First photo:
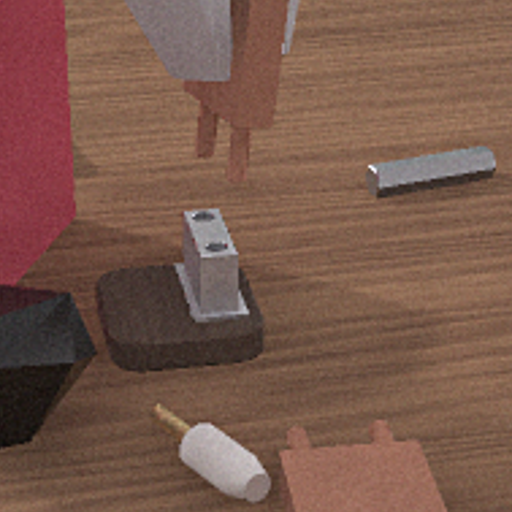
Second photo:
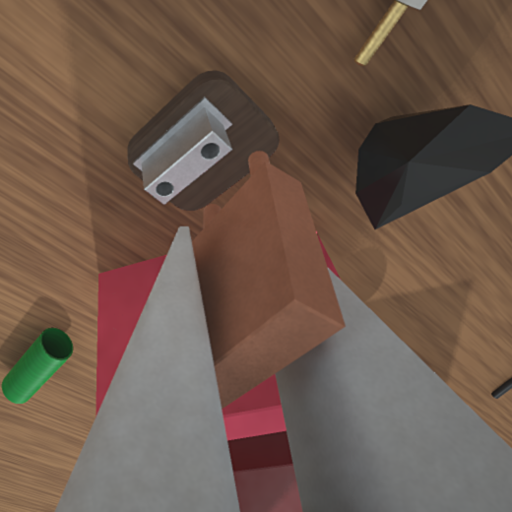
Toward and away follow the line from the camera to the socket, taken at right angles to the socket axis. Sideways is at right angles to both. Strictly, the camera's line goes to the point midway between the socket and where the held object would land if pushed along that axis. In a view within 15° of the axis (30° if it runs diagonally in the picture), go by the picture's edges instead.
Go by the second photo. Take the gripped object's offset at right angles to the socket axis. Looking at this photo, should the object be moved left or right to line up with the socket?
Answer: It should be moved left.

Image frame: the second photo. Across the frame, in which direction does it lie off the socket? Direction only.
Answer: right

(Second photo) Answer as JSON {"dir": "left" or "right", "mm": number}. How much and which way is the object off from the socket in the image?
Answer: {"dir": "right", "mm": 11.2}

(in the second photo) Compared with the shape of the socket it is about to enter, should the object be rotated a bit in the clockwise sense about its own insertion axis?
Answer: Yes

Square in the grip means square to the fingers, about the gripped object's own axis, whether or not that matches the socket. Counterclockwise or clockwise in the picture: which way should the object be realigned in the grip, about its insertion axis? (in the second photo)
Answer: counterclockwise

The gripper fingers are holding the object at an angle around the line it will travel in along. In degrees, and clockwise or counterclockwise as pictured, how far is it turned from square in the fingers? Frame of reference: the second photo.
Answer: 28 degrees, clockwise

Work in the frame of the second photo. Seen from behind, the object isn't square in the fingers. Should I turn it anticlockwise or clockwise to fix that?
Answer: anticlockwise

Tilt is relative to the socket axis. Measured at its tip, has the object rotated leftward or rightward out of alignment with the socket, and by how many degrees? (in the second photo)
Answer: Rightward, 7°

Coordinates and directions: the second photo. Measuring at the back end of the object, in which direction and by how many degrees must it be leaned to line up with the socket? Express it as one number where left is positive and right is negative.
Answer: -7°

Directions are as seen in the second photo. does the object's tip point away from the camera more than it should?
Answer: yes

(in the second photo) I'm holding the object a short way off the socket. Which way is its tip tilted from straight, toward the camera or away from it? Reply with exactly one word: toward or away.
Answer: away

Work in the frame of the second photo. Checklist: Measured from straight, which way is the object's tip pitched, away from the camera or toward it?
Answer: The tip is pitched 6° away from the camera.

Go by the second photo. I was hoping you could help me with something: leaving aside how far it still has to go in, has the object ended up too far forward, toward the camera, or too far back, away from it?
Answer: forward

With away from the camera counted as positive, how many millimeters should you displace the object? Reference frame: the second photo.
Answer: 6.5 mm
